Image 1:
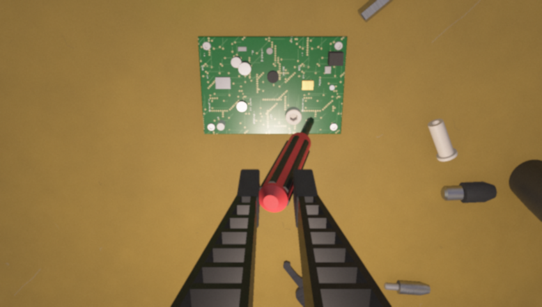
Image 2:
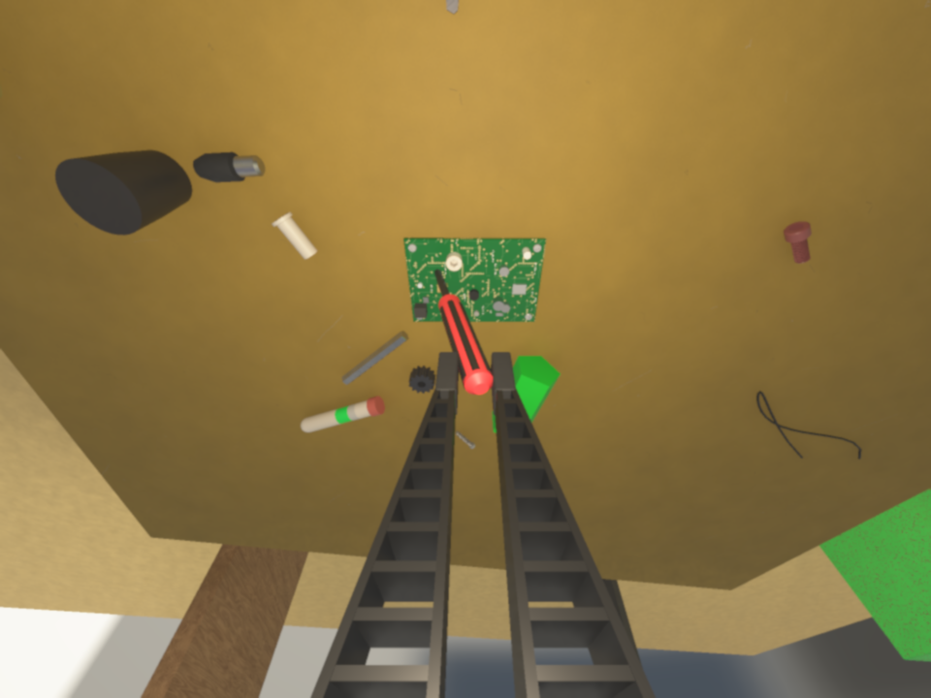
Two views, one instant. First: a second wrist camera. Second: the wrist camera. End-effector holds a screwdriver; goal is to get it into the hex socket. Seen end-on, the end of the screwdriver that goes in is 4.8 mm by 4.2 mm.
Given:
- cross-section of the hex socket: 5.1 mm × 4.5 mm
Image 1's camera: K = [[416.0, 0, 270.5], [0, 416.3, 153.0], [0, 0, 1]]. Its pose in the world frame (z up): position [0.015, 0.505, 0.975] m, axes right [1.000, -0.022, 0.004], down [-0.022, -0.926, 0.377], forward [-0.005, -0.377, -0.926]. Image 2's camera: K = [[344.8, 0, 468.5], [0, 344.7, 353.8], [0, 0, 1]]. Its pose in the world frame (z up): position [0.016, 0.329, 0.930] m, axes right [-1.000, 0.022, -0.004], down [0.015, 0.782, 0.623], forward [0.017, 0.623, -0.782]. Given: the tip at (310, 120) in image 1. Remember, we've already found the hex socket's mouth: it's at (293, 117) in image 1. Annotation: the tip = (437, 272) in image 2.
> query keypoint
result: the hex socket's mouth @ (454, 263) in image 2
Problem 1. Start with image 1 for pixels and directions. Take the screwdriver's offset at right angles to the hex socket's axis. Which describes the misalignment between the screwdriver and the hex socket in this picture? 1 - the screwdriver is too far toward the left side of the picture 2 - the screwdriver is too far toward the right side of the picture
2
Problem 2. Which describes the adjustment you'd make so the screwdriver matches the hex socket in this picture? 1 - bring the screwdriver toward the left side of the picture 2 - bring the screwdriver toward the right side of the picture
1
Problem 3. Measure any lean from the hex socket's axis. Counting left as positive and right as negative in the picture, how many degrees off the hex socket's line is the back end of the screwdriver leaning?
13°
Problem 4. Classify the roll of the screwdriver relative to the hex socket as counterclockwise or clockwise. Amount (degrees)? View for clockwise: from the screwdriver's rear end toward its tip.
Hard to tell from this view: probably between 27° clockwise and 7° counterclockwise. I'd look again from closer, or from another side.
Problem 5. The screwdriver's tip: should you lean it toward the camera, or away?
toward
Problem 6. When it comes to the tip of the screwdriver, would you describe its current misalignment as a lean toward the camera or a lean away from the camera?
Away
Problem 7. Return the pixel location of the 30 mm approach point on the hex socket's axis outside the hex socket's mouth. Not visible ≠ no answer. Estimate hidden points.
(296, 132)
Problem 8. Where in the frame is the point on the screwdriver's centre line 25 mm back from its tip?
(304, 133)
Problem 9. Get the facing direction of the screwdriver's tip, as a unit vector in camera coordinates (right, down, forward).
[0.23, -0.36, 0.90]
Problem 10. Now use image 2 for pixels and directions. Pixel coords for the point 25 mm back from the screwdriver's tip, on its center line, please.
(444, 290)
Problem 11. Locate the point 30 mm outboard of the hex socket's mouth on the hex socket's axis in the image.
(452, 285)
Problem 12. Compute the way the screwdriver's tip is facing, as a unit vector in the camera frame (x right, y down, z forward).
[-0.23, -0.61, 0.76]
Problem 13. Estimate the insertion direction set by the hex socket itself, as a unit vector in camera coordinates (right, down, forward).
[0.00, -0.62, 0.78]
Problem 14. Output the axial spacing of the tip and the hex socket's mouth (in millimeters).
9.9
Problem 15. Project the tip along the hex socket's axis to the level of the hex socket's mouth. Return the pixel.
(438, 265)
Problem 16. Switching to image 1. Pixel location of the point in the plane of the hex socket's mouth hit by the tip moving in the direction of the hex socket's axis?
(309, 115)
